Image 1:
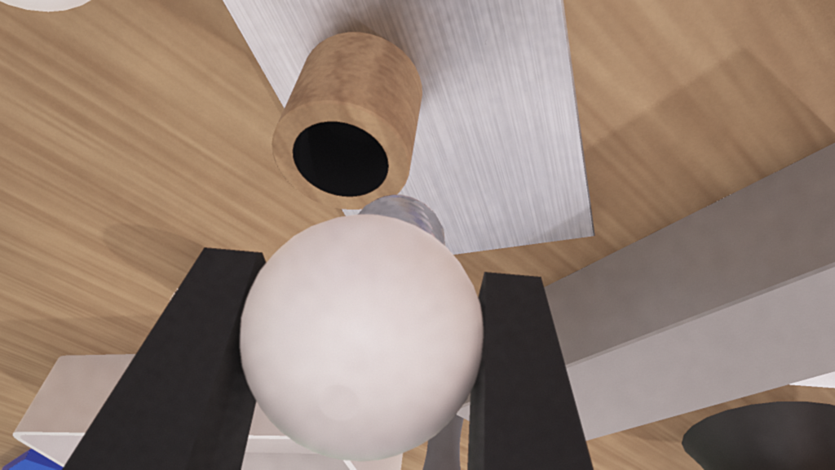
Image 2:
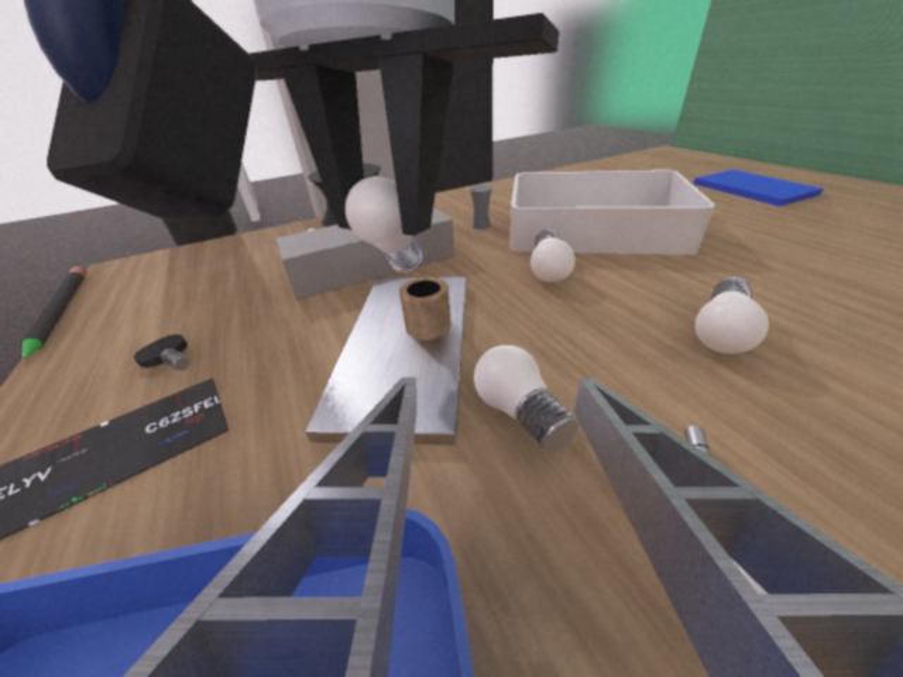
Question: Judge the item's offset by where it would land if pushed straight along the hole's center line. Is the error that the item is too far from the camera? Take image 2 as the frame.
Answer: Yes
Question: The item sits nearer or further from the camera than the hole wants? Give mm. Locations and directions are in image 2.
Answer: Further, 12.4 mm.
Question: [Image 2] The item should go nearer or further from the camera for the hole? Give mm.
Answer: Nearer, 12.4 mm.
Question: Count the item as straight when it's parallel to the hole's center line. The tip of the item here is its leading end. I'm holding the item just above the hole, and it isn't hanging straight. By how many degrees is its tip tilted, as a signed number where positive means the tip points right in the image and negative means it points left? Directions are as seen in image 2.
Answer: 14°
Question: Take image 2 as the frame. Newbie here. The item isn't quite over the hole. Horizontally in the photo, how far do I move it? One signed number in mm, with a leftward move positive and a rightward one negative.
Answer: -6.3 mm
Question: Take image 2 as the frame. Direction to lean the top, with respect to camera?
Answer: Away from the camera.
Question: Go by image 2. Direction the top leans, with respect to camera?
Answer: Toward the camera.
